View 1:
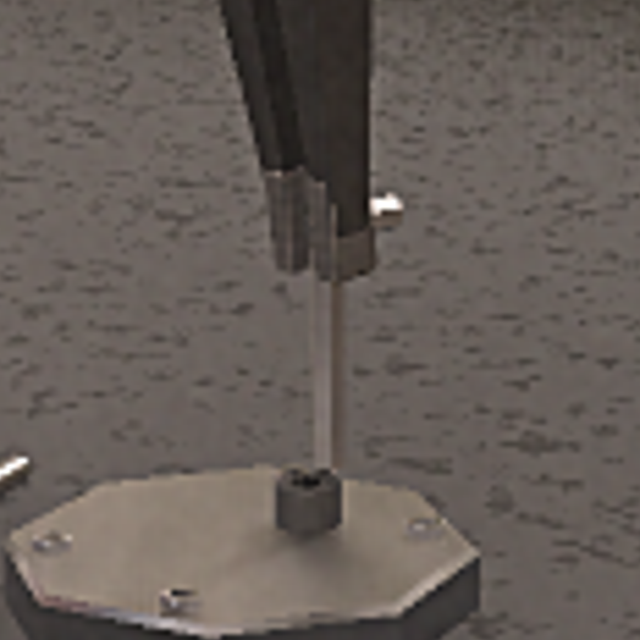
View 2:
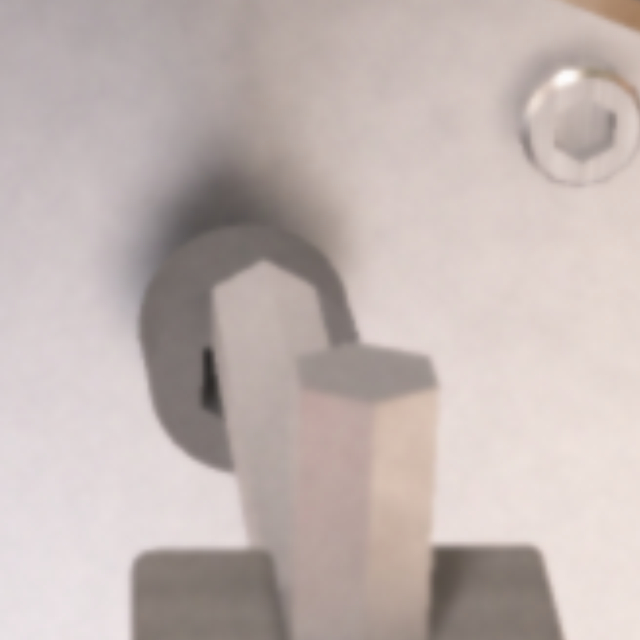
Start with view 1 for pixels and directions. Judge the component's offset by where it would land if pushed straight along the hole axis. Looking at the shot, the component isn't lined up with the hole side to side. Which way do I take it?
Left
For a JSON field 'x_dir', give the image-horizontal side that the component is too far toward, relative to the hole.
right
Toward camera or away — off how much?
2.4 mm away from the camera.
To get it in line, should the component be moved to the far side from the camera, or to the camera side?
To the camera side, 2.4 mm.
